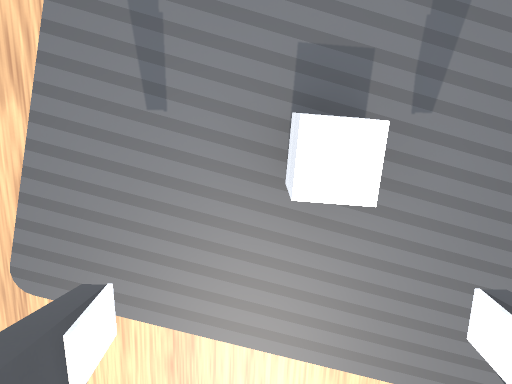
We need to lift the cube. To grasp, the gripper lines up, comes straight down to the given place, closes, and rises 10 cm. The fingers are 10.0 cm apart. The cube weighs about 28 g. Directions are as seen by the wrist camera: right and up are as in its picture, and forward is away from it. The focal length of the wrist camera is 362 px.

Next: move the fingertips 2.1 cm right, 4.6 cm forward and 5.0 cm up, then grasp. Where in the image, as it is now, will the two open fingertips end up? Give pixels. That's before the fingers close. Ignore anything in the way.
(209, 150) and (453, 152)

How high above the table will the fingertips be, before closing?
1.3 cm

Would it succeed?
Yes

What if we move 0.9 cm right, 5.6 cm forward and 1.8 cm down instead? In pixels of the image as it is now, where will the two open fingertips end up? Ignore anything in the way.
(186, 308) and (415, 311)

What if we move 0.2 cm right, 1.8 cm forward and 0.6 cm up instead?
(143, 272) and (445, 276)
